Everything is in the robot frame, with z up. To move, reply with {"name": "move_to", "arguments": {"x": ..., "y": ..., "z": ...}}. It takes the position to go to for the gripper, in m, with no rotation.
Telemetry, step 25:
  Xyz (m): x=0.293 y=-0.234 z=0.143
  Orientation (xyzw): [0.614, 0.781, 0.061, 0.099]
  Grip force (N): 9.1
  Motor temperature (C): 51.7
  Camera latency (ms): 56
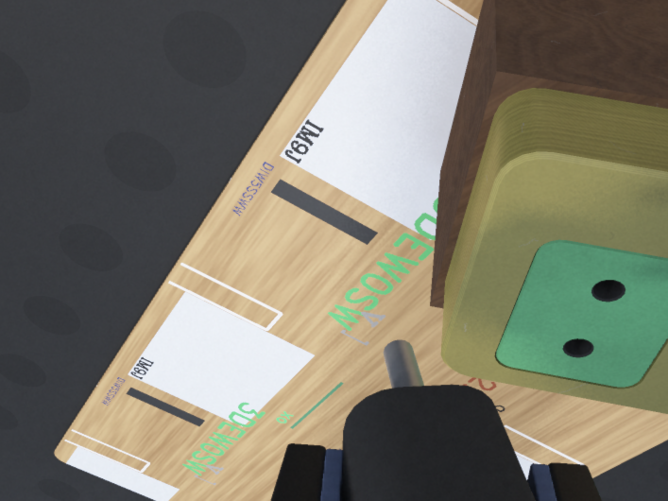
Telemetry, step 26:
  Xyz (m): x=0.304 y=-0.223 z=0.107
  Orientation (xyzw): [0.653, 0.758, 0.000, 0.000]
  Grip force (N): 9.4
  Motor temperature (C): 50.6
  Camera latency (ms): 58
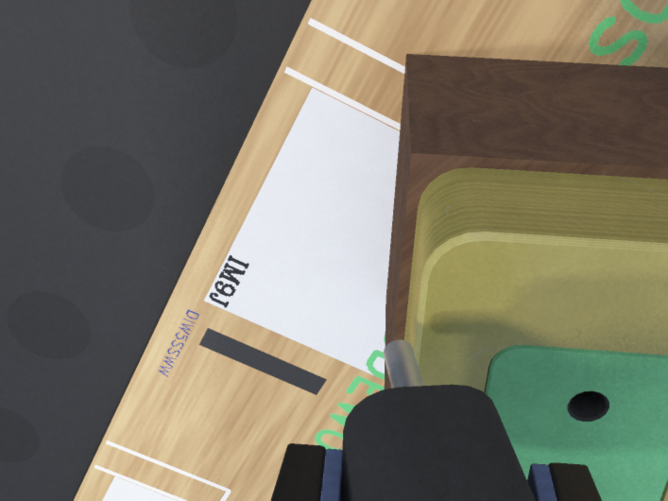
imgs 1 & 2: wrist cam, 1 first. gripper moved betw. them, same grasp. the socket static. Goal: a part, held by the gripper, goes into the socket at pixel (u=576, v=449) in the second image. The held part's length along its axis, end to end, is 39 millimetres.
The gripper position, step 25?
x=0.293 y=-0.234 z=0.143
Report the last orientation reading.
[0.653, 0.758, 0.000, 0.000]
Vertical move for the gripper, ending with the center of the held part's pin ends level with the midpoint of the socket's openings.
{"name": "move_to", "arguments": {"x": 0.304, "y": -0.223, "z": 0.101}}
